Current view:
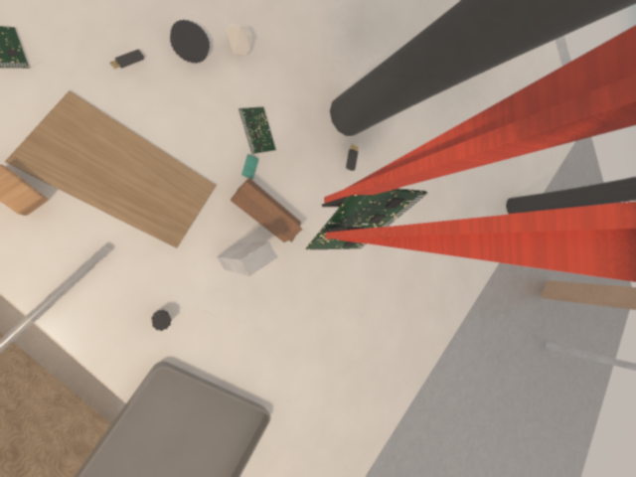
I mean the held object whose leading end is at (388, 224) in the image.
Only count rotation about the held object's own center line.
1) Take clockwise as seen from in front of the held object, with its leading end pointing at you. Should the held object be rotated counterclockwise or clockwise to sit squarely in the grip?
Counterclockwise

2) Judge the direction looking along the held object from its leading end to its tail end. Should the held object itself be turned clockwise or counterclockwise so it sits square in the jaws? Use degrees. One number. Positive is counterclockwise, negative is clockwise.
25

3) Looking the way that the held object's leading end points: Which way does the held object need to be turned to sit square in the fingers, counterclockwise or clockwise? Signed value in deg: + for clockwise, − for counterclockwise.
25
